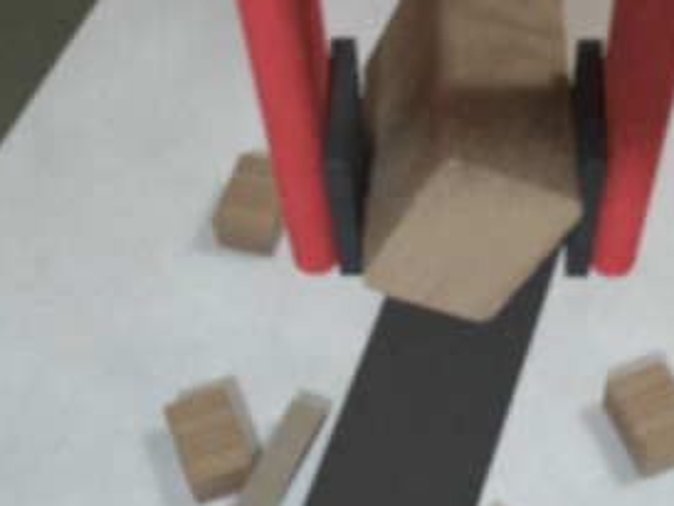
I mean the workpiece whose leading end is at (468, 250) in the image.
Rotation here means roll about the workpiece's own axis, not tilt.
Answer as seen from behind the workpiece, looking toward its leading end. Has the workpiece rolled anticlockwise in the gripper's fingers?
Yes
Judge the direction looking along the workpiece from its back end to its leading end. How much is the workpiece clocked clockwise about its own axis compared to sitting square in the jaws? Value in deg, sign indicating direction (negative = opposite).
-28
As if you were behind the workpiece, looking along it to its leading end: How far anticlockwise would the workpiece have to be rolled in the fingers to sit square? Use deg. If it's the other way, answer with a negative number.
-28
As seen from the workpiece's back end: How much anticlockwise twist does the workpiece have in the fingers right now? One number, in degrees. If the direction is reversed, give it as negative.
28
